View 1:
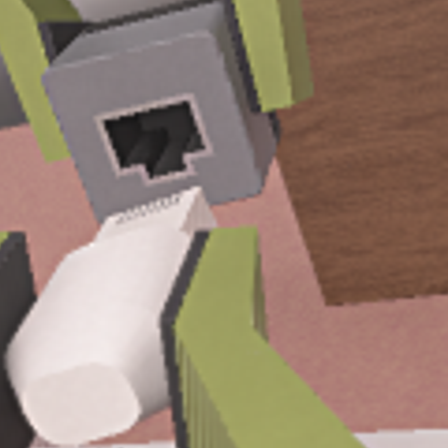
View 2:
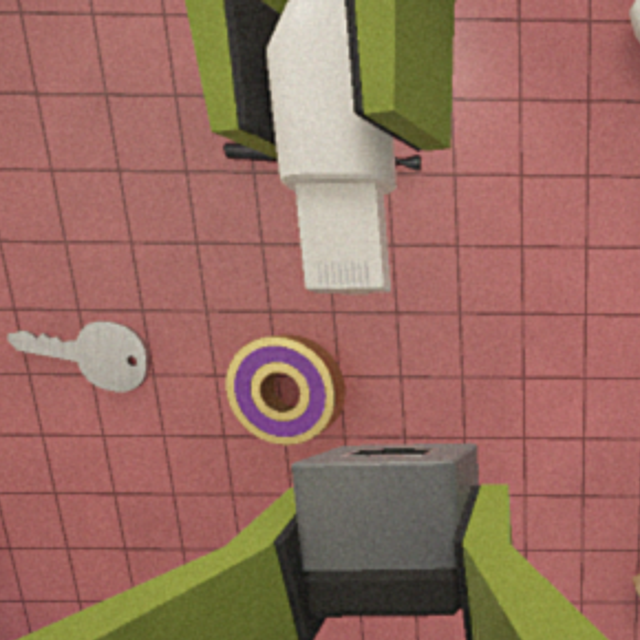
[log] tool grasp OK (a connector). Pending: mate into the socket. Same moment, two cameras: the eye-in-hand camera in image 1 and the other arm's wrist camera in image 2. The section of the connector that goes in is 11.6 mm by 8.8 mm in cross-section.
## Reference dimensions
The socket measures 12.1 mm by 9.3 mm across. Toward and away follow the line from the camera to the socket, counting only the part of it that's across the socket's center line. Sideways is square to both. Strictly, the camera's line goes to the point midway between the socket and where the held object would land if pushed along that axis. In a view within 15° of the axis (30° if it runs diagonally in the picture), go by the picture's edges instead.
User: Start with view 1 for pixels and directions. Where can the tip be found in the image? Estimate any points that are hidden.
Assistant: (165, 226)
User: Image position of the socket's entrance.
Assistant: (154, 135)
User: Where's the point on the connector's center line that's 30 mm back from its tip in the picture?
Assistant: (103, 356)
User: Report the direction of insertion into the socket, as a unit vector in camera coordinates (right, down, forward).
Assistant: [0.02, -0.46, 0.89]
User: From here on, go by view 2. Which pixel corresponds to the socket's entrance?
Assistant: (391, 452)
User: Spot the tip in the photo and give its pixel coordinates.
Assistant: (349, 291)
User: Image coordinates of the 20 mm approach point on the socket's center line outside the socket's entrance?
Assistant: (381, 321)
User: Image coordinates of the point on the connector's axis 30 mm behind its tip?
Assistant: (330, 77)
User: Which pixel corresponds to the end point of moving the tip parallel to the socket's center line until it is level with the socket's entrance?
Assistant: (364, 450)
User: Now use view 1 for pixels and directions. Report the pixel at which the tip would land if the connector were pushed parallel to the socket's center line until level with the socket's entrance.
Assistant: (202, 149)
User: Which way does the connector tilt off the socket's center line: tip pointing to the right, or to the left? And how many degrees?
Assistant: 0 deg
